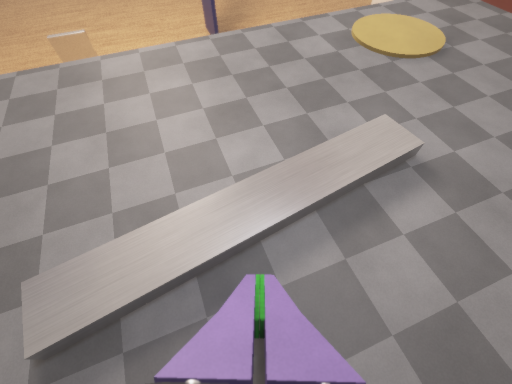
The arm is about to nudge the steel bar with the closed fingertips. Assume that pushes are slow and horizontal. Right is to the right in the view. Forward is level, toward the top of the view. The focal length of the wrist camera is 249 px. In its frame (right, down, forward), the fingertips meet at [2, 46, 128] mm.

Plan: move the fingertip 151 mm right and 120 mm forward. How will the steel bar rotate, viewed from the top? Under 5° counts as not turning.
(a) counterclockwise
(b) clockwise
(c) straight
c
